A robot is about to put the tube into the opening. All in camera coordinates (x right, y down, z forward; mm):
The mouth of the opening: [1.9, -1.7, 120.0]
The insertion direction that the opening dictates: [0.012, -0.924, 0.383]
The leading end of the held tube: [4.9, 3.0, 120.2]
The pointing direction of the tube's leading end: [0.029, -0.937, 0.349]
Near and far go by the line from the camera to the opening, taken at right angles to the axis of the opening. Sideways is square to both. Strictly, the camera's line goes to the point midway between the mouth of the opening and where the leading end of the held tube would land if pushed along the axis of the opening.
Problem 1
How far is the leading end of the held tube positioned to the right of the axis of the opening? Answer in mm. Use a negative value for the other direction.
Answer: 3.0
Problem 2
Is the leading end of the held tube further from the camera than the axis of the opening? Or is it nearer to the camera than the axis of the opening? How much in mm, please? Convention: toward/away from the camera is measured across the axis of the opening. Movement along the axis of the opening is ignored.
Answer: further, 2.0 mm
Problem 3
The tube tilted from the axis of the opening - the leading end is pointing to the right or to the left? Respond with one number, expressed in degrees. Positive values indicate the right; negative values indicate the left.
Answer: 1
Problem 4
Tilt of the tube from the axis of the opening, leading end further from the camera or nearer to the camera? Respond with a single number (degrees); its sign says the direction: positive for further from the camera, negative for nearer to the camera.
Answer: -2
